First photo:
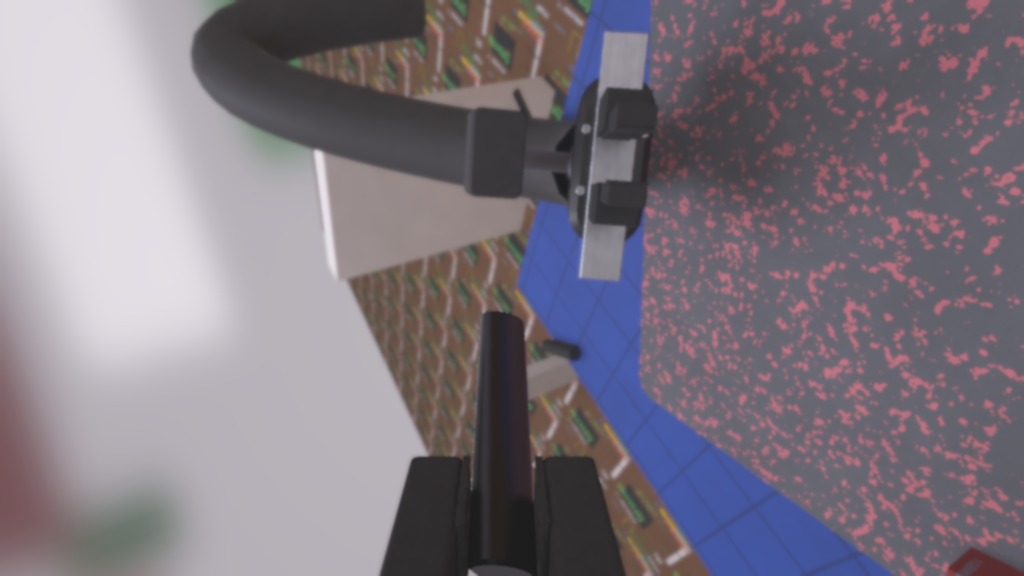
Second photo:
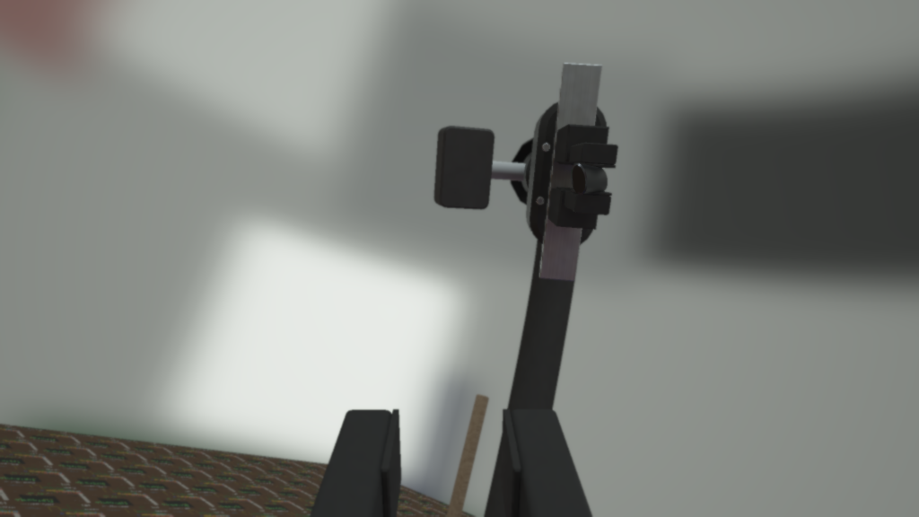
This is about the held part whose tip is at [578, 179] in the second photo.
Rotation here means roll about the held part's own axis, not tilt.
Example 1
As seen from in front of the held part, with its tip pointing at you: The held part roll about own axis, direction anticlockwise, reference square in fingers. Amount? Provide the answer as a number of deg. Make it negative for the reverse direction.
+17
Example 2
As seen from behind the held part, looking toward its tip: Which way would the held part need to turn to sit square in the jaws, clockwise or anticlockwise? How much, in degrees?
anticlockwise, 17°
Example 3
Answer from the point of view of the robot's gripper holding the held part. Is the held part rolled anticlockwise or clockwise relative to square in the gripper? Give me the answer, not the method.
clockwise
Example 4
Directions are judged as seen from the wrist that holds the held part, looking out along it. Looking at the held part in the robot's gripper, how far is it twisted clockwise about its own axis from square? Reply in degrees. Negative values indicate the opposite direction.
+17
